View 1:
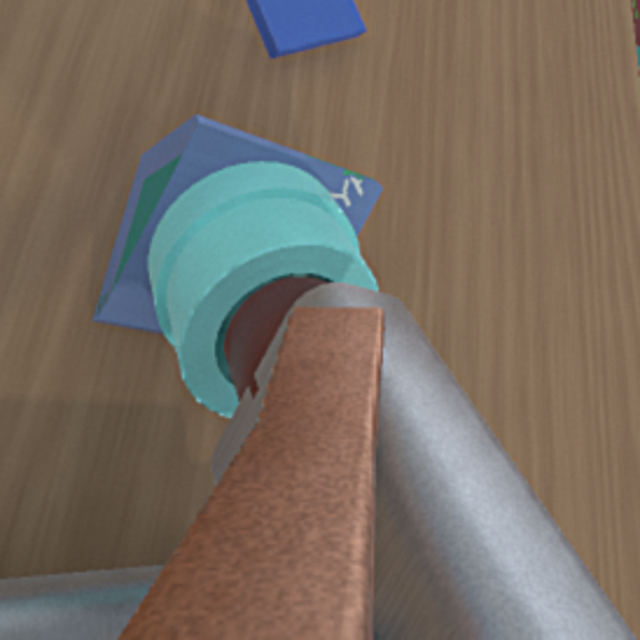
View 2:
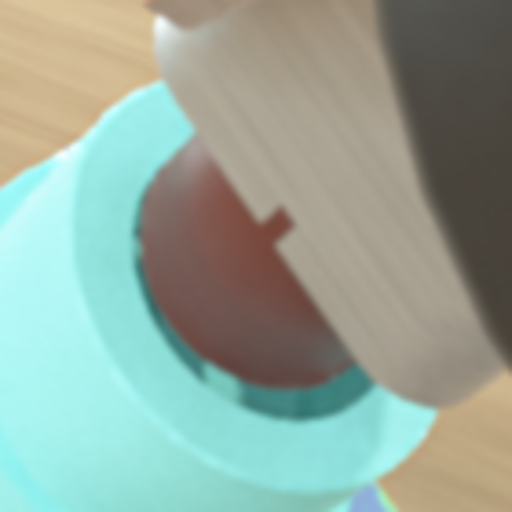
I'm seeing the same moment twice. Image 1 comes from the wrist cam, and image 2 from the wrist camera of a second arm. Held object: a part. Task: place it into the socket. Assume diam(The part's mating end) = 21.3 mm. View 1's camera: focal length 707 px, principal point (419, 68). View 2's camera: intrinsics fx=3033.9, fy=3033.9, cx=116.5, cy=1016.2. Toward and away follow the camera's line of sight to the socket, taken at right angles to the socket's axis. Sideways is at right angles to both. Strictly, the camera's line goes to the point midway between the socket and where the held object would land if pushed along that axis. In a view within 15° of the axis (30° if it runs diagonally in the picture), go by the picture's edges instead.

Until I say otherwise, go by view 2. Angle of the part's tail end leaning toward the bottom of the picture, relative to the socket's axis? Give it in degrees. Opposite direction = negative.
0
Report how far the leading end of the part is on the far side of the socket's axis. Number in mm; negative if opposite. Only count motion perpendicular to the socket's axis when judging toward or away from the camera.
-0.5
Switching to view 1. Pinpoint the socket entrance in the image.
(286, 334)
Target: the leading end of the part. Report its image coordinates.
(286, 328)
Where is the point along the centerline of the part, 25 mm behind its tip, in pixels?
(333, 437)
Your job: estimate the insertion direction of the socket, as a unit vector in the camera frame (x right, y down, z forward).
[-0.43, -0.30, 0.85]
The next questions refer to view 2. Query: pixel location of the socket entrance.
(266, 279)
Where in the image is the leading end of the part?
(253, 269)
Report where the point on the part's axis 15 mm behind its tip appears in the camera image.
(355, 178)
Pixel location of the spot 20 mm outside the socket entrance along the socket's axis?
(406, 156)
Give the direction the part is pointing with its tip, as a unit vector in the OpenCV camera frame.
[-0.47, 0.24, 0.85]
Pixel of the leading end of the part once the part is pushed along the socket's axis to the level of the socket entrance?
(252, 270)
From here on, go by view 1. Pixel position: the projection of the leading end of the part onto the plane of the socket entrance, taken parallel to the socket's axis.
(286, 328)
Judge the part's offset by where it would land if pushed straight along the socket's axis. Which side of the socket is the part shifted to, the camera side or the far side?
The camera side, 1.3 mm.
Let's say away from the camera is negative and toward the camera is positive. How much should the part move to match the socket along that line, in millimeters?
-1.3 mm
